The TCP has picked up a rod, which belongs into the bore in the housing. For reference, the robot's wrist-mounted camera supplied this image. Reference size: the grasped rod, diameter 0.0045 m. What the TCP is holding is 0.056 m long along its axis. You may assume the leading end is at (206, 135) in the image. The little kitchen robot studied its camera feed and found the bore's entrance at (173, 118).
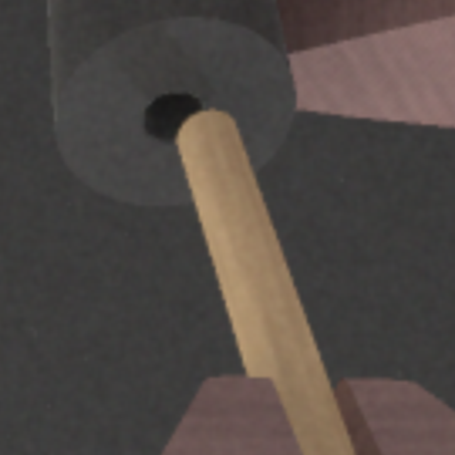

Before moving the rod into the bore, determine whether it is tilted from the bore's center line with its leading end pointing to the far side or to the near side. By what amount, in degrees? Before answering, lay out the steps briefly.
Leading end at (206, 135)
30 mm back along its center line: (296, 406)
If it were straight, that would be at (255, 449)
The difference has a component of 32.5 px to the near side
At about 9.43 px/mm, that's 32.5 / 9.43 = 3.4 mm
Its tail end leans asin(3.4 / 30) = 7° that way, so its leading end points to the far side
So: Far side, 7 deg

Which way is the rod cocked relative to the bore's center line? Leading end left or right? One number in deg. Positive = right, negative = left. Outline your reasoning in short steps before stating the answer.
Leading end at (206, 135)
30 mm back along its center line: (296, 406)
If it were straight, that would be at (255, 449)
The difference has a component of 45.7 px right
At about 16.62 px/mm, that's 45.7 / 16.62 = 2.7 mm
Its tail end leans asin(2.7 / 30) = 5° that way, so its leading end points left
So: -5

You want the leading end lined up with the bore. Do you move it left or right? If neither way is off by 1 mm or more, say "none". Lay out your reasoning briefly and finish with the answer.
Leading end at (206, 135), bore at (173, 118)
Gap along the axis ≈ 3.0 mm
Pushed straight in, it lands at (202, 109)
Its miss has a component of 30.3 px right
Scale that way ≈ 13.18 px/mm
Offset = 30.3 / 13.18 = 2.3 mm
So: Left

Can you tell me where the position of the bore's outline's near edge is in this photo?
(169, 94)

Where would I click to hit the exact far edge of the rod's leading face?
(210, 159)
